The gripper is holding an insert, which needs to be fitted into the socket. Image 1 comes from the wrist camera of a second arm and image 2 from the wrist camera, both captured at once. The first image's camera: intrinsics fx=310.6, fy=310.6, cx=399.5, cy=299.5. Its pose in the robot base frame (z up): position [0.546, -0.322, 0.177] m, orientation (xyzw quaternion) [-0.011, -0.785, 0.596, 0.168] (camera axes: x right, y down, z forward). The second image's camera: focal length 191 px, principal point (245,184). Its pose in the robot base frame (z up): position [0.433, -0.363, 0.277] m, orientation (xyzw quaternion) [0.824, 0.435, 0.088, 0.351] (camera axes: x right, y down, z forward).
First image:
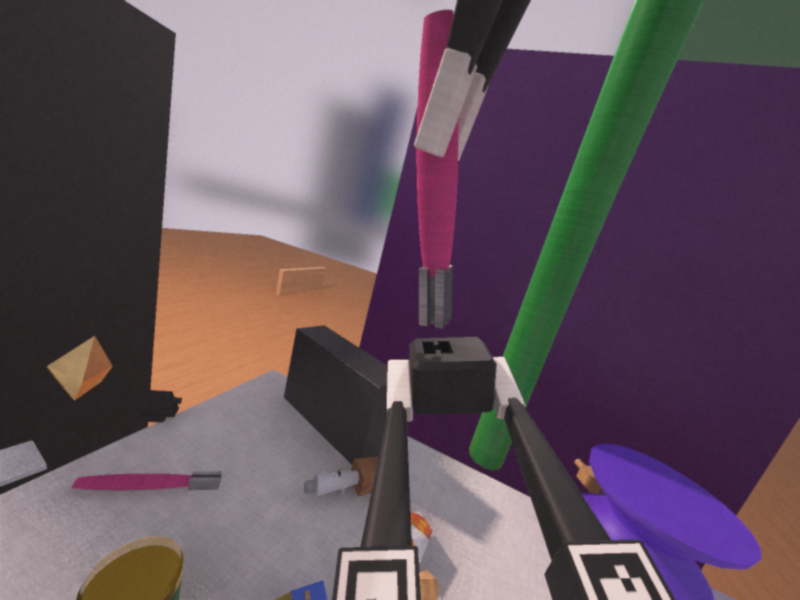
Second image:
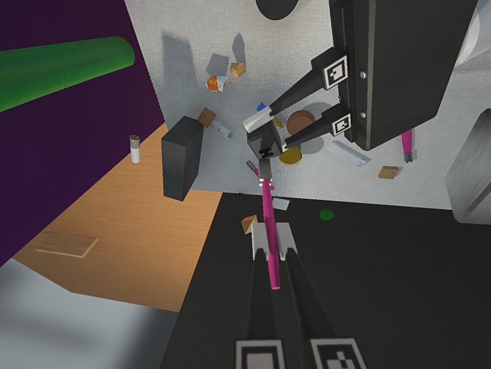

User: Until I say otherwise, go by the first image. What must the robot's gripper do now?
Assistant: Roll the insert 27° counterclockwise, as seen from its tail end. Move the insert 0.7 mm right and 3.1 mm towards the camera. Then push it straight in.
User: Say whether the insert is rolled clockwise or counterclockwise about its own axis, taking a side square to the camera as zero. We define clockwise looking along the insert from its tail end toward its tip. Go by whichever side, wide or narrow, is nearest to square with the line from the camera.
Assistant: Clockwise
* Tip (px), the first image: (435,322)
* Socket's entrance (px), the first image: (437,347)
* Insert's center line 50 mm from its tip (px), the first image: (436,177)
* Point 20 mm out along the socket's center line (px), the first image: (437,295)
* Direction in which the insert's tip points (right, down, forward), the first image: [0.03, 0.95, 0.30]
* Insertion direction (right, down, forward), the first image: [0.03, 0.95, 0.30]
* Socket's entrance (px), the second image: (266,153)
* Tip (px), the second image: (263,162)
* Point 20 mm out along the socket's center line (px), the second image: (268,171)
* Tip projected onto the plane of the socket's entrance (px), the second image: (262,154)
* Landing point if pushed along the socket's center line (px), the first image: (435,343)
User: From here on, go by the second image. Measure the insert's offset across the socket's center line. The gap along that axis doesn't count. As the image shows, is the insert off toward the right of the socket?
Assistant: No
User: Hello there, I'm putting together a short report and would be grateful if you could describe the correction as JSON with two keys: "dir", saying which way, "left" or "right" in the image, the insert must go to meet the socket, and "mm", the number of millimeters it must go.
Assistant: {"dir": "right", "mm": 2.9}
